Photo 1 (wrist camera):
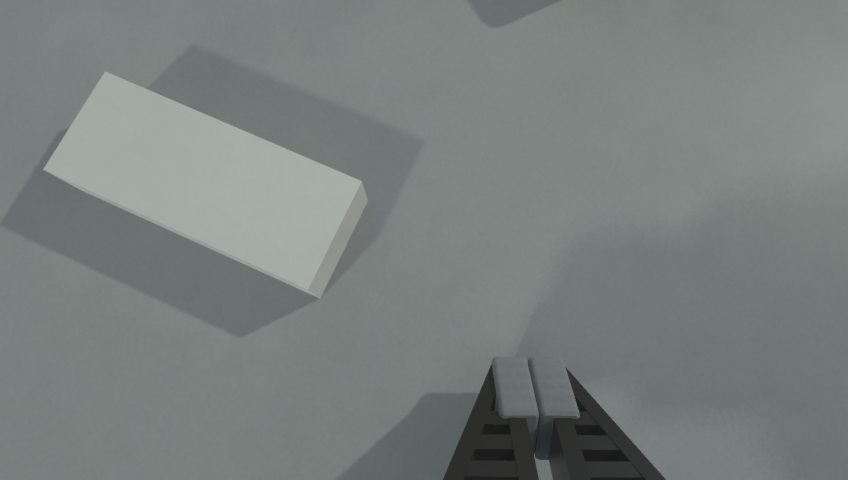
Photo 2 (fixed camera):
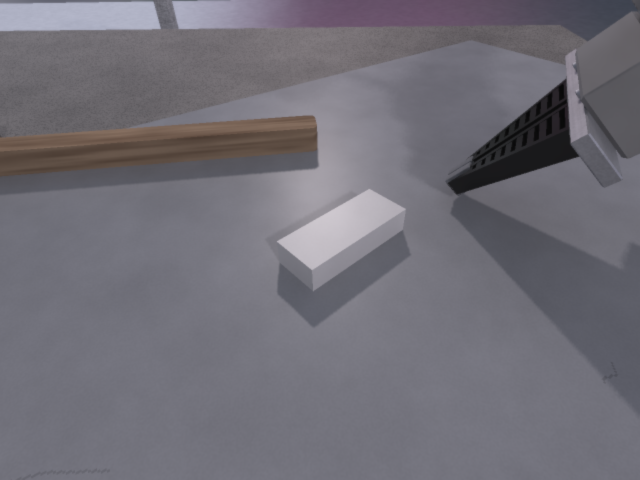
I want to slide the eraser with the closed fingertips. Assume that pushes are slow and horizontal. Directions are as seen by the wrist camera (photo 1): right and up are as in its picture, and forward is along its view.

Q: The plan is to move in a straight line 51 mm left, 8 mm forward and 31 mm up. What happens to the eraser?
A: It slides along with almost no turn.

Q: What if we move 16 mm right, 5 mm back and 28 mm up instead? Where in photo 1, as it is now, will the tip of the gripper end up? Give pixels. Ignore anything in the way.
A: [617, 232]
